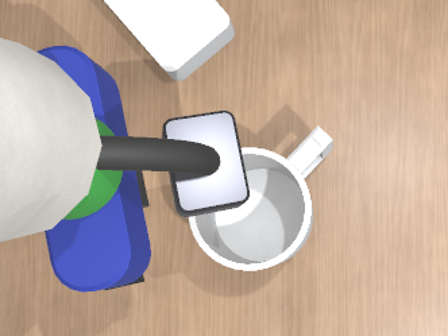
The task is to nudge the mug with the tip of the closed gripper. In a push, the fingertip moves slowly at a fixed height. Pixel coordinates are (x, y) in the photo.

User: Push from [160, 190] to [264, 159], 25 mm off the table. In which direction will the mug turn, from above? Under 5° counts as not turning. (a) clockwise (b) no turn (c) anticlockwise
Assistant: a
